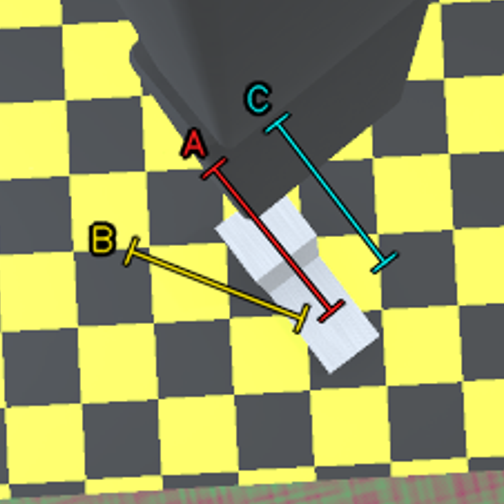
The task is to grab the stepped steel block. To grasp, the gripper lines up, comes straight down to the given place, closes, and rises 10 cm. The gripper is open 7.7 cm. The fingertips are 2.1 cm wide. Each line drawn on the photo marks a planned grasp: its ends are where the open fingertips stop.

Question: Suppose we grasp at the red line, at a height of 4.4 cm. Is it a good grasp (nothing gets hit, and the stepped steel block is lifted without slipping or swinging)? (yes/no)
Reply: yes
